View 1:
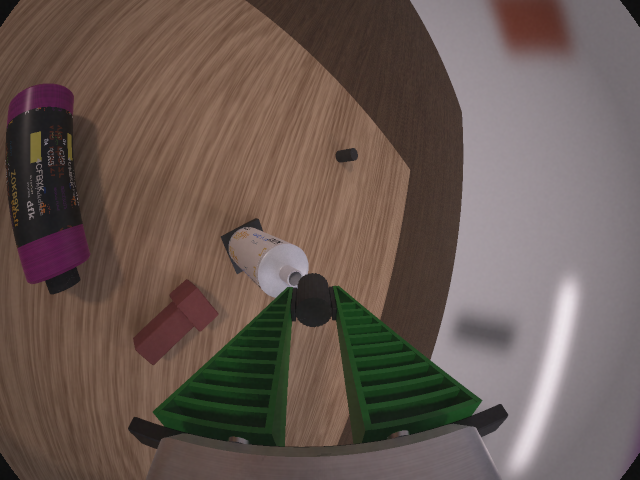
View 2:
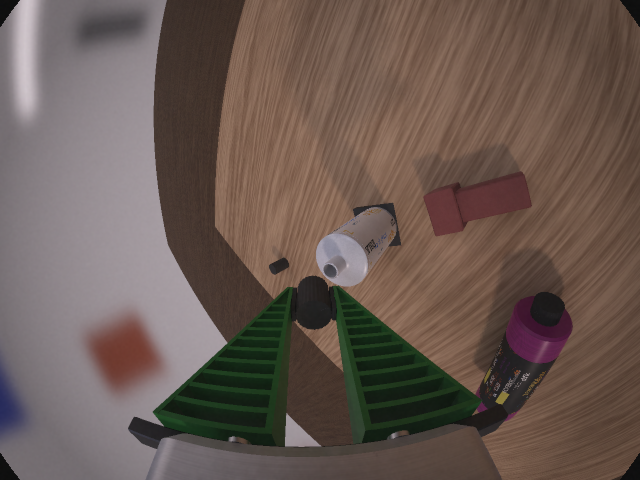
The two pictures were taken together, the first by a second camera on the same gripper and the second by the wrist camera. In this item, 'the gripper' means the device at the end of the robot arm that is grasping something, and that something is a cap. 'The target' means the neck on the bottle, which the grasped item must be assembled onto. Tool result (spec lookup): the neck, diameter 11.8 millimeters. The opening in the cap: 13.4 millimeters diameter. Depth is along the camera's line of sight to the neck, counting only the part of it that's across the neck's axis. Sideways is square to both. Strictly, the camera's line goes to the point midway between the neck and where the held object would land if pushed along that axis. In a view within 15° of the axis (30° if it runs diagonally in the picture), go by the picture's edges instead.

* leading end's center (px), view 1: (312, 286)
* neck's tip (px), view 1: (295, 278)
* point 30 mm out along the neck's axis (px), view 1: (322, 295)
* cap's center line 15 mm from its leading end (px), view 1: (313, 300)
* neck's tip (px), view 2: (330, 271)
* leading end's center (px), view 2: (312, 289)
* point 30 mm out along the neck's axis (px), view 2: (304, 294)
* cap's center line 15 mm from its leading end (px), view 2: (313, 303)
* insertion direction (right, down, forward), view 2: [0.50, -0.33, 0.80]
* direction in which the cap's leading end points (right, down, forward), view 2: [-0.04, -0.31, 0.95]
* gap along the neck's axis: 20.6 mm
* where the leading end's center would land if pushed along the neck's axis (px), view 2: (329, 273)
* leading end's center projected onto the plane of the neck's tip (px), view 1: (295, 275)
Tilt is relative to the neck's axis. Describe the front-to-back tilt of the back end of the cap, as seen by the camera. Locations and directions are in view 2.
Leaning toward the camera
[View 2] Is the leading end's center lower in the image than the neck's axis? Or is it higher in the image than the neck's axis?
lower
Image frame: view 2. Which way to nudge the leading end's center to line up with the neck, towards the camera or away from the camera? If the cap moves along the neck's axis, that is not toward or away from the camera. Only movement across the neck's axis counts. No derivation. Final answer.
towards
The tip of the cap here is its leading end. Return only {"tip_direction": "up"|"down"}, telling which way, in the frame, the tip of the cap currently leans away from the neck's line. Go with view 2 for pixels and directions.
{"tip_direction": "up"}
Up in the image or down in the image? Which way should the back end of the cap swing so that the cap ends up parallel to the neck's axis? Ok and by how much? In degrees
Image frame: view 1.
up, 24 deg
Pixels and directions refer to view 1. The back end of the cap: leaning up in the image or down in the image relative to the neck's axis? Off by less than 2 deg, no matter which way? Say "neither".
down
